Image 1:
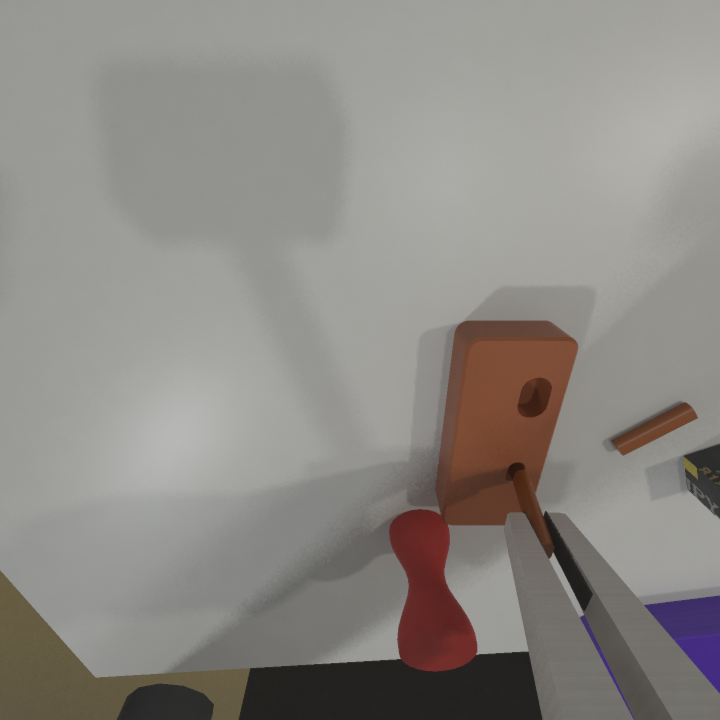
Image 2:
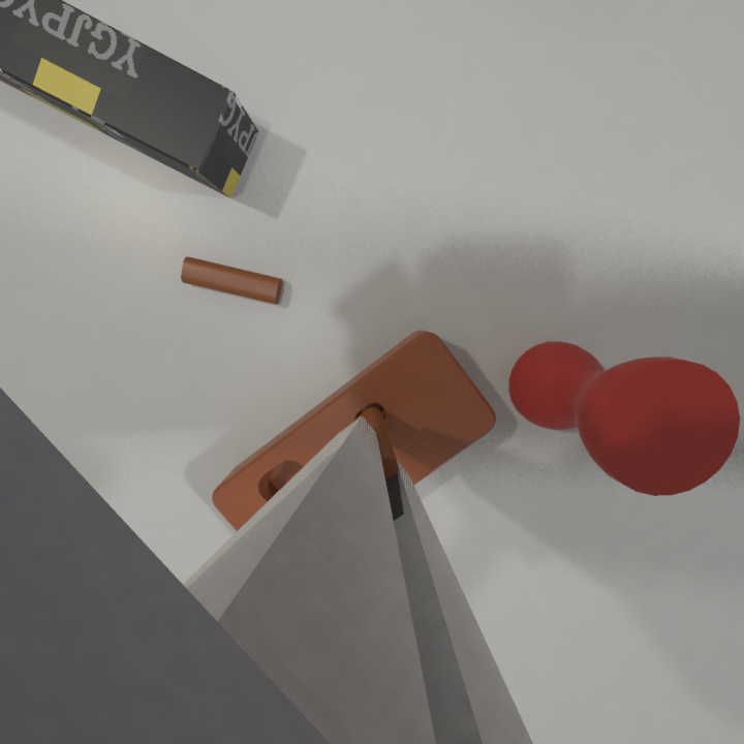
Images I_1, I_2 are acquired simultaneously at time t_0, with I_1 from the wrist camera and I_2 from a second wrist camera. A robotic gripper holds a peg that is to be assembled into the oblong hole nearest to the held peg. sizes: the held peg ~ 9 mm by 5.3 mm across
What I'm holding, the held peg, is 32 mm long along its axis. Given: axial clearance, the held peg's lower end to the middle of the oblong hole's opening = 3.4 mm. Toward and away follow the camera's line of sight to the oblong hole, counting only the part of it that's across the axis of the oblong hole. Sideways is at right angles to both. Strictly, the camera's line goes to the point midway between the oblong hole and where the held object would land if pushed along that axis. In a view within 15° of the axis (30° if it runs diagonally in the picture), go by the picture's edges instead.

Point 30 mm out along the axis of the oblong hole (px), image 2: [369, 450]
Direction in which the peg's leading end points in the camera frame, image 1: [0.15, -0.45, 0.88]
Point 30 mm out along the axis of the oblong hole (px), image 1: [549, 537]
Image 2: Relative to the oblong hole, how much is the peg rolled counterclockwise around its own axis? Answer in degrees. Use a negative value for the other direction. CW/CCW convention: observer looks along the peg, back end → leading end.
0
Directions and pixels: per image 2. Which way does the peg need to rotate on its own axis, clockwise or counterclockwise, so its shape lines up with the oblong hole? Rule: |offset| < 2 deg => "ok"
ok
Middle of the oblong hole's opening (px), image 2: [370, 416]
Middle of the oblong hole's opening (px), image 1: [515, 472]
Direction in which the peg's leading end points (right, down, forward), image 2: [-0.10, -0.25, 0.96]
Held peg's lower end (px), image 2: [368, 418]
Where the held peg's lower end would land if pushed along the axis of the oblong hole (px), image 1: [517, 472]
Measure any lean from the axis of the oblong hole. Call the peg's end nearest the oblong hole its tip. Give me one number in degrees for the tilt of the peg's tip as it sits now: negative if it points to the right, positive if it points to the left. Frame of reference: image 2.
+6°
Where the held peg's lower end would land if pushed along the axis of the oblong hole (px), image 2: [368, 415]
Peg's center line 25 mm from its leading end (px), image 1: [537, 532]
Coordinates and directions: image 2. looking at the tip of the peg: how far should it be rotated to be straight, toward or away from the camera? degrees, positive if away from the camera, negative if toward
+6°
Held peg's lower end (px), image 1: [520, 478]
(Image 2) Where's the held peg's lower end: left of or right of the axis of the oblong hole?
Left
